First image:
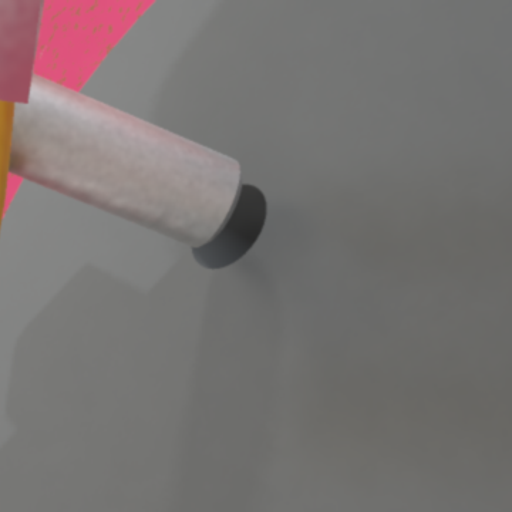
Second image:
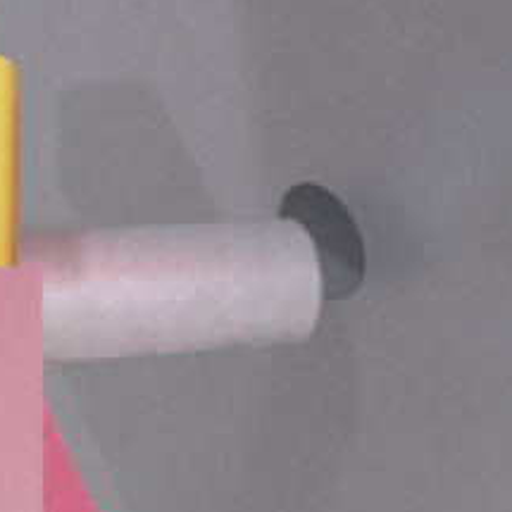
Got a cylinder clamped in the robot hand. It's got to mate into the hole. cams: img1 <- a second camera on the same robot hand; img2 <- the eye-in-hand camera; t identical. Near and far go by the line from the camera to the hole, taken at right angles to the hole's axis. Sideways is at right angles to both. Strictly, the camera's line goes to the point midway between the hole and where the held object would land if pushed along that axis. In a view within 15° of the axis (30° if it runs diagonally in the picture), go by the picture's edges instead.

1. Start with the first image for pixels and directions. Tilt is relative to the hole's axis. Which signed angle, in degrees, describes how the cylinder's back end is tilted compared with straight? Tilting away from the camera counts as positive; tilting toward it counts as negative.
+18°
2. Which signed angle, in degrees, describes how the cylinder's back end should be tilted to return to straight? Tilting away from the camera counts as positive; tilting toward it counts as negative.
-18°
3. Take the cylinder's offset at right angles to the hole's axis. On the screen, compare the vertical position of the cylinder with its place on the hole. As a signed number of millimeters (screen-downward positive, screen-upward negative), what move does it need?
+1.4 mm
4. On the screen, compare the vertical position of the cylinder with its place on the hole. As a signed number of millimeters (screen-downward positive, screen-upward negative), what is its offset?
-1.4 mm
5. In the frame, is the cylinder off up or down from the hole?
up
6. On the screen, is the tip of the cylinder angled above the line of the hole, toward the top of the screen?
Yes
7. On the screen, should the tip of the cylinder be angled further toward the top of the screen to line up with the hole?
No
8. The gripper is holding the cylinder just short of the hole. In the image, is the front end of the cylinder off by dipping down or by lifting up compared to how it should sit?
up
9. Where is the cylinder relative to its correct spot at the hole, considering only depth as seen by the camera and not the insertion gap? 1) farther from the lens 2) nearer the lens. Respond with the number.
2
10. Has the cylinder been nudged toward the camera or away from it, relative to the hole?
Toward it
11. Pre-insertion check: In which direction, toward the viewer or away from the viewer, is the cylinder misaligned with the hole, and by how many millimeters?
Toward the viewer, 2.3 mm
